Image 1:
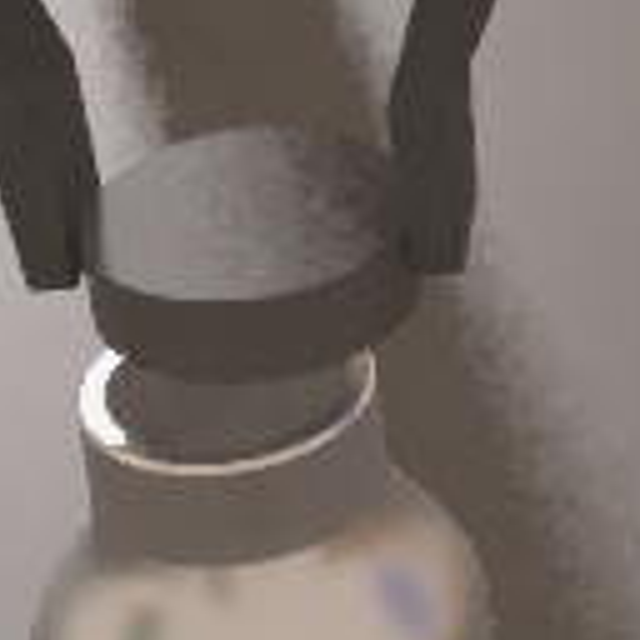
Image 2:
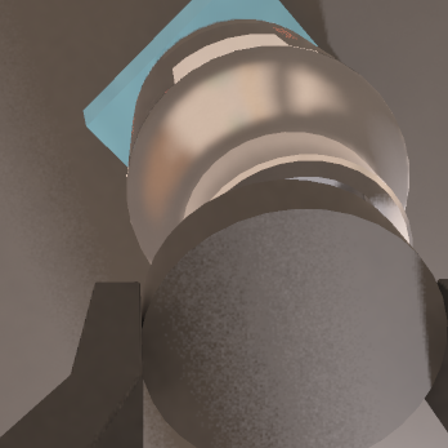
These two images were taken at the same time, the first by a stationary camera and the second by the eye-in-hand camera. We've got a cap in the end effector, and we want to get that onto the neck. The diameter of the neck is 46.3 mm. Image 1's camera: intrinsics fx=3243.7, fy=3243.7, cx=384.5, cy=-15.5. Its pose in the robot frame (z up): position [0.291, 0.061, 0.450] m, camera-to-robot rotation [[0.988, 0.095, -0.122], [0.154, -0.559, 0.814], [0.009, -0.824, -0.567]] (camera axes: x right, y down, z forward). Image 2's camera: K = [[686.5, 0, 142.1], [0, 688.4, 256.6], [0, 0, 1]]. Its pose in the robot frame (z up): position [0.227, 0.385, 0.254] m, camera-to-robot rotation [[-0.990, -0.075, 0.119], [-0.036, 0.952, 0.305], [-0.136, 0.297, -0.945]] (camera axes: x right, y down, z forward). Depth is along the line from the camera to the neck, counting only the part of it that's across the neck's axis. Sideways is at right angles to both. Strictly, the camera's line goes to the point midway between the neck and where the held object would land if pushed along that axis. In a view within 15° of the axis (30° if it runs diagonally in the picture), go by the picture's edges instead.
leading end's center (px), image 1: (258, 291)
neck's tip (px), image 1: (225, 381)
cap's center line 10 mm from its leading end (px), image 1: (251, 235)
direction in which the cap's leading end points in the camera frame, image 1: [0.10, 0.89, 0.44]
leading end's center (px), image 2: (277, 309)
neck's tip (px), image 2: (299, 265)
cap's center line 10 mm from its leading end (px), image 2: (287, 337)
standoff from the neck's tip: 15 mm
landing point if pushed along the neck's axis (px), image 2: (265, 274)
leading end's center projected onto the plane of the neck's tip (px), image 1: (270, 374)
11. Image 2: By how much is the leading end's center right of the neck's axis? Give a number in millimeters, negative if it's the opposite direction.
-7
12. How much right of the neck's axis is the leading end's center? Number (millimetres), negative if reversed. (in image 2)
-7
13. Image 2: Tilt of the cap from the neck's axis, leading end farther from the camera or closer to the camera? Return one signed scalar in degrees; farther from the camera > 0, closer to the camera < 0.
0
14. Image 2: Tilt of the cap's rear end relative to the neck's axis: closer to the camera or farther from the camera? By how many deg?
0°
